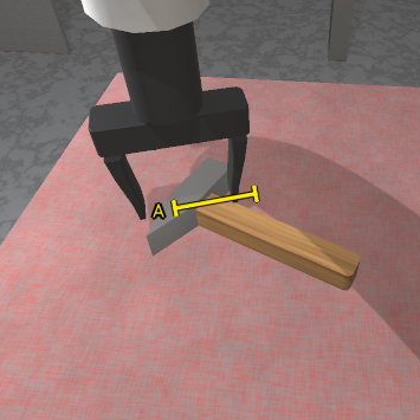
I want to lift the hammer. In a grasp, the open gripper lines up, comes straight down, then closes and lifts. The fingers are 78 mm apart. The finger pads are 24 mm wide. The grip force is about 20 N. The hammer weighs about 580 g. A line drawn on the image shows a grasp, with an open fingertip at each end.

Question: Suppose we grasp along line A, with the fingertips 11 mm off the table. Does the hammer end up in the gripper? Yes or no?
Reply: No
